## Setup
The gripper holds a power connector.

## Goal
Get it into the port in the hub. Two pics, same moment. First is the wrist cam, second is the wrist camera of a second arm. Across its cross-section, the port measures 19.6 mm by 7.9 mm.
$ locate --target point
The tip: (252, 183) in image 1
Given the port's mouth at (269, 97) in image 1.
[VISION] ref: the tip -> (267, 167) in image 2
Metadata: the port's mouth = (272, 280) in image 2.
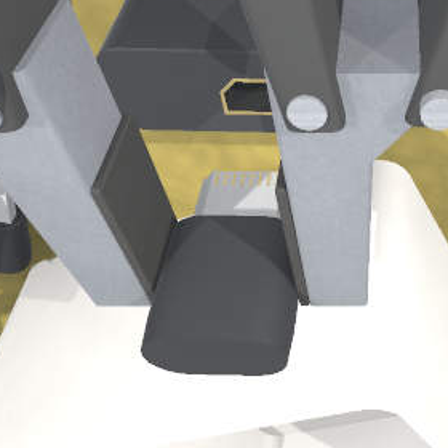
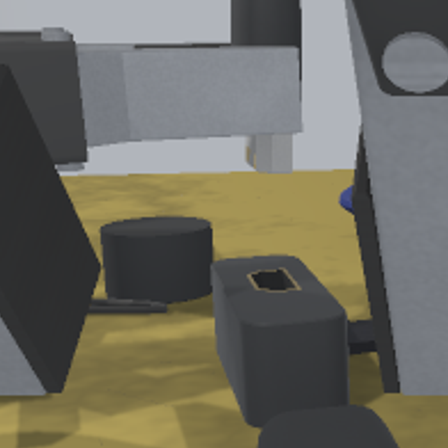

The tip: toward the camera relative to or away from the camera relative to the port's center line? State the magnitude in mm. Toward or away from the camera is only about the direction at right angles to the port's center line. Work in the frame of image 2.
0 mm
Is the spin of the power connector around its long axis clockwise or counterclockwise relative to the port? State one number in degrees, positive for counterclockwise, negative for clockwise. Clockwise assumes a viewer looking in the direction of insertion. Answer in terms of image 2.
2
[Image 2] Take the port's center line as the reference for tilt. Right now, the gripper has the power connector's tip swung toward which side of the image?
Left
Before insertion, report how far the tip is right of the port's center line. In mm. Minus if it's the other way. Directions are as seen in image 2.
0
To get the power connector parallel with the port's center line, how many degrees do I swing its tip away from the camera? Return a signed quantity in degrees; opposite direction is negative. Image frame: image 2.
-1
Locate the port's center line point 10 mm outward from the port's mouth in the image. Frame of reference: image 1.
(263, 127)
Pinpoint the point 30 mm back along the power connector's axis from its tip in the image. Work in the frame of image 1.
(223, 318)
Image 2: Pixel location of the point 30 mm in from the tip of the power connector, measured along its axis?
(265, 27)
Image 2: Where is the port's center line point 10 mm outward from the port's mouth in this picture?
(269, 237)
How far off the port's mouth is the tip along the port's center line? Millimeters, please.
26 mm
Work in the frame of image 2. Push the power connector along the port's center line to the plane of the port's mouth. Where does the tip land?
(273, 280)
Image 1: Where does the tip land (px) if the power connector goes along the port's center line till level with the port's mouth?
(270, 98)
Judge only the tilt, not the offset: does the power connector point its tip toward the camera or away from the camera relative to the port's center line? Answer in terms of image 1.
toward
